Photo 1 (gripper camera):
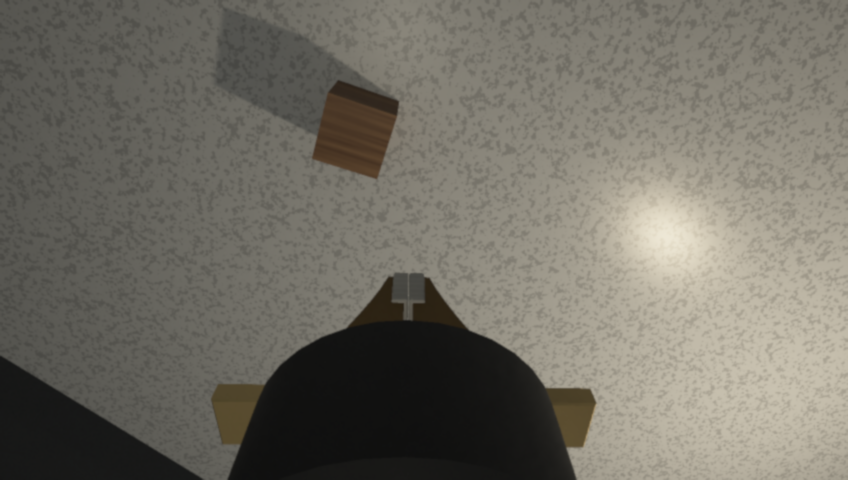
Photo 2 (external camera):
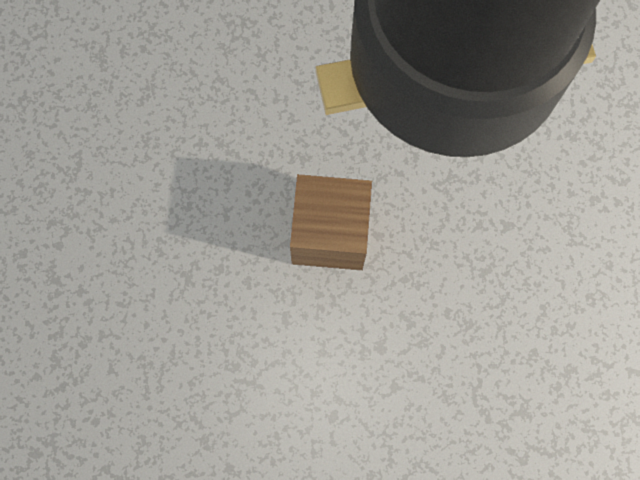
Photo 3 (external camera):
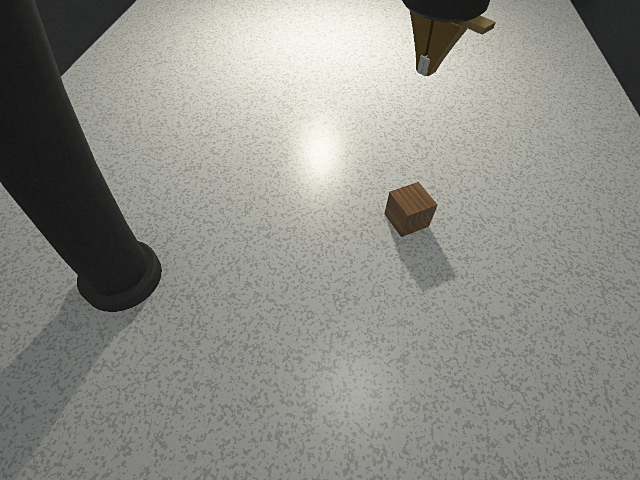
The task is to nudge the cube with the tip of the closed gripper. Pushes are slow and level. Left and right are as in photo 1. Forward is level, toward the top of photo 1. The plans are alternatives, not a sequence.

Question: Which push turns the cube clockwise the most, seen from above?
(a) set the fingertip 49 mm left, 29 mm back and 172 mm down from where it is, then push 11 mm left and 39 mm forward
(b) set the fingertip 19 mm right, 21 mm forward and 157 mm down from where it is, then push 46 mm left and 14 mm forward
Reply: (a)
